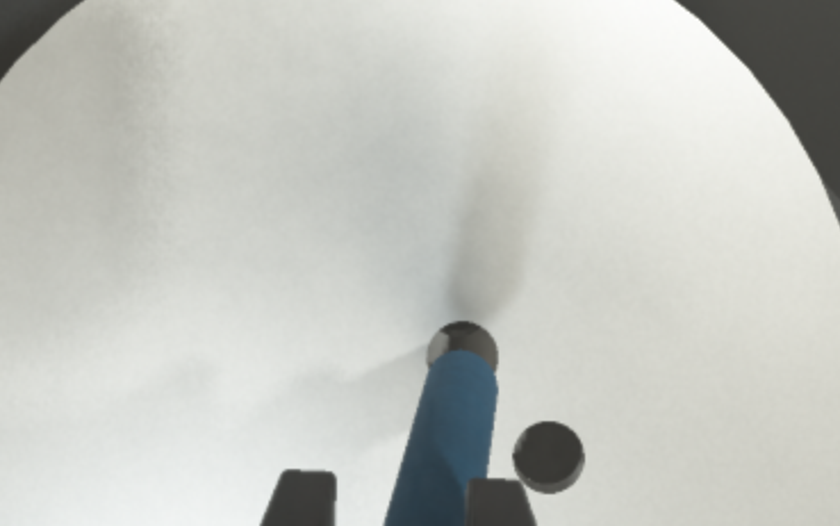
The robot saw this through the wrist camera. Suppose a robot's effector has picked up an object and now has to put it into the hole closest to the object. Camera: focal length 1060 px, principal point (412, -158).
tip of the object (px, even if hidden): (462, 383)
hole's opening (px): (462, 357)
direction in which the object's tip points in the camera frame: [0.14, 0.07, 0.99]
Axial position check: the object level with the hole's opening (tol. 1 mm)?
no
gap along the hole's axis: 5 mm
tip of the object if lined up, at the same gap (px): (464, 377)
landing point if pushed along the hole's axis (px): (460, 362)
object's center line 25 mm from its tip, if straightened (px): (473, 508)
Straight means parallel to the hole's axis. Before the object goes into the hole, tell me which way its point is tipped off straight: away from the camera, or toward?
Away
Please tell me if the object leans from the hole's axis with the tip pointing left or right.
right
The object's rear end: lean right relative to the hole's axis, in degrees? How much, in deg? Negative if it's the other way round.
-7
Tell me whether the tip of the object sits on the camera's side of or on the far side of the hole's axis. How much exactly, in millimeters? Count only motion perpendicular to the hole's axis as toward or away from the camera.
far side, 1 mm
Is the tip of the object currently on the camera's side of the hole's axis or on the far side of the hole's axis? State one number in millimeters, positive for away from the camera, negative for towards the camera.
1
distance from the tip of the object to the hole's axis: 1 mm
